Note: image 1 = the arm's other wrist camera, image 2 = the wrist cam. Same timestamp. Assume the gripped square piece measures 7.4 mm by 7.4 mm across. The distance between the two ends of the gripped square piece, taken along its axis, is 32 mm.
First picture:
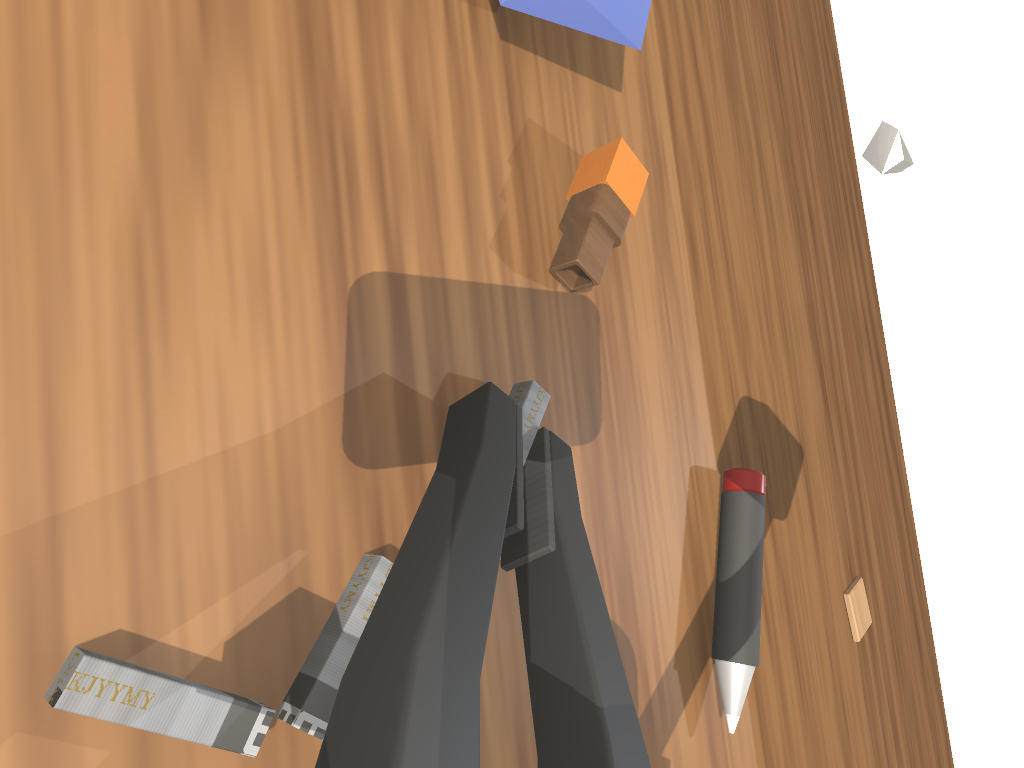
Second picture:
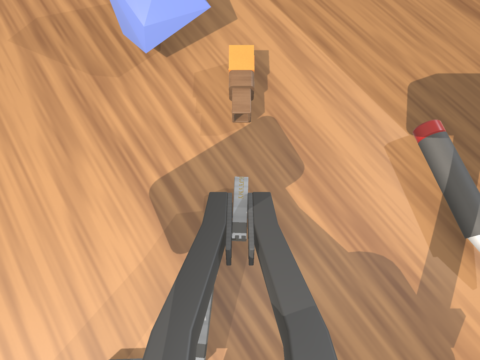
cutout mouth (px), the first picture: (574, 277)
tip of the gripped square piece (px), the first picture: (532, 390)
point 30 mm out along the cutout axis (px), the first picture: (542, 363)
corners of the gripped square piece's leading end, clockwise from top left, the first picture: (513, 383), (533, 379), (551, 396), (530, 399)
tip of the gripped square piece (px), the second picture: (241, 179)
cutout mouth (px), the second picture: (241, 117)
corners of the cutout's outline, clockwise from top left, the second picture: (234, 114), (248, 114), (248, 121), (234, 121)
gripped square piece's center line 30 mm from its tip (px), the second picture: (239, 234)
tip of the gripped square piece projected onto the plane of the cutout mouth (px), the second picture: (241, 117)
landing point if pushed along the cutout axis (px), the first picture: (574, 277)
